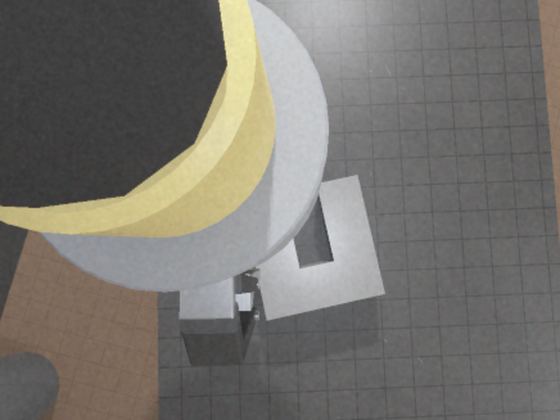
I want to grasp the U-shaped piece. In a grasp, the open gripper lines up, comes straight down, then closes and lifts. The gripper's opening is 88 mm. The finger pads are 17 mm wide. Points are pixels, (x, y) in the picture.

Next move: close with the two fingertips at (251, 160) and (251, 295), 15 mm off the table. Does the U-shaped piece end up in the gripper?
No.
